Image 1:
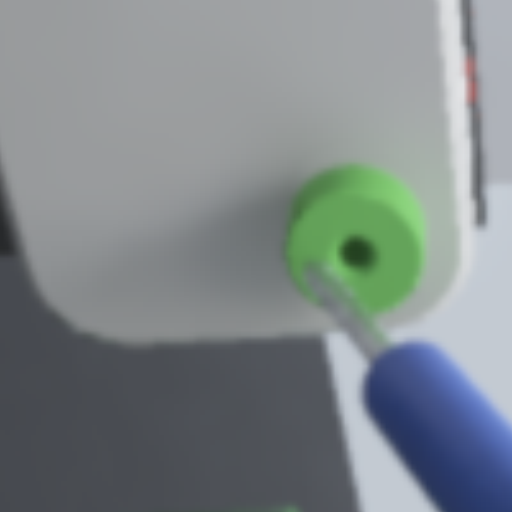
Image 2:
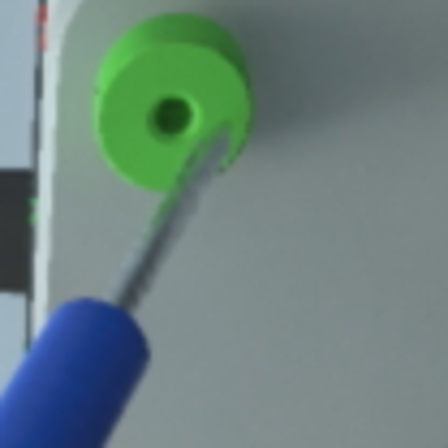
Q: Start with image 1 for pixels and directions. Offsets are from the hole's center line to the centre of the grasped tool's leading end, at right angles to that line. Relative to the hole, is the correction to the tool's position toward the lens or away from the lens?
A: Toward the lens
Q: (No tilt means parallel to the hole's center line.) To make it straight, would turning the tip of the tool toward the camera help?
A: Yes
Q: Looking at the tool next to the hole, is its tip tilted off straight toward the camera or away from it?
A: Its tip is tilted off away from the camera.
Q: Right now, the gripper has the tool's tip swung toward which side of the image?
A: Left
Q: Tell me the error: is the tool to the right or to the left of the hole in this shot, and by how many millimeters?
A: To the left, 5.6 millimeters
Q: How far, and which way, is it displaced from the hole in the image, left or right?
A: 5.6 mm left
